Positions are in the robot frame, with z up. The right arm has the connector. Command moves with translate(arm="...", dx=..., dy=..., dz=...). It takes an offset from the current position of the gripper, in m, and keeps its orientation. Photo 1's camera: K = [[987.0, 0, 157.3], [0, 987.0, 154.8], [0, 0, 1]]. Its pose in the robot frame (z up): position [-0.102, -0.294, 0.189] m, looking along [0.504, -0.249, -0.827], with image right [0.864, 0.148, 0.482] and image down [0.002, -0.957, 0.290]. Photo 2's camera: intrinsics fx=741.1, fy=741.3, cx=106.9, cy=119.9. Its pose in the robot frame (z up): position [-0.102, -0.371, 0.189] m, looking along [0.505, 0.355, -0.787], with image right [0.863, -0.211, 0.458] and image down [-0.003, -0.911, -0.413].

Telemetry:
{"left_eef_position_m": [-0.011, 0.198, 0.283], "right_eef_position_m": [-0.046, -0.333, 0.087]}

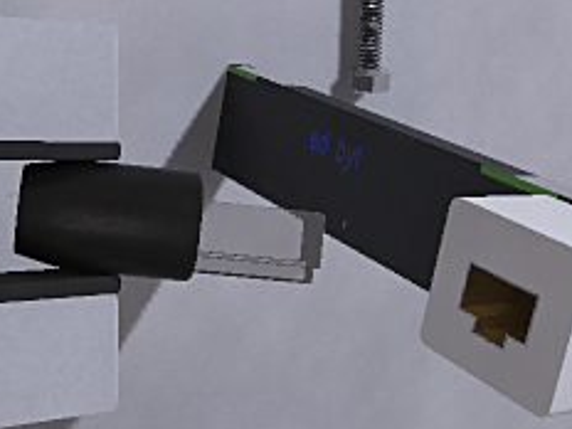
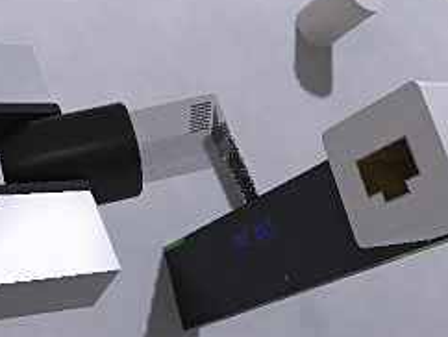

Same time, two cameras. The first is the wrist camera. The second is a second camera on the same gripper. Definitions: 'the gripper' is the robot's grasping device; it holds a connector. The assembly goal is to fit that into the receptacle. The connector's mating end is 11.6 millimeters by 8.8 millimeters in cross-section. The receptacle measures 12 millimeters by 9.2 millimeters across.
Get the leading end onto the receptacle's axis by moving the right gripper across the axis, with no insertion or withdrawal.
translate(arm="right", dx=0.000, dy=-0.010, dz=0.004)

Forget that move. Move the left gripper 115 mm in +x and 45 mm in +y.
translate(arm="left", dx=0.115, dy=0.045, dz=0.000)
